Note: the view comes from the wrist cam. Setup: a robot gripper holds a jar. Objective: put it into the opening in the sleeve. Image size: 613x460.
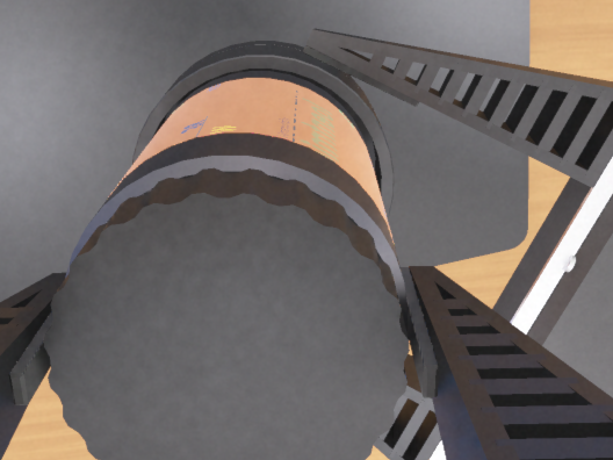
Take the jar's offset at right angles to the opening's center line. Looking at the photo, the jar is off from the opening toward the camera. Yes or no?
Yes
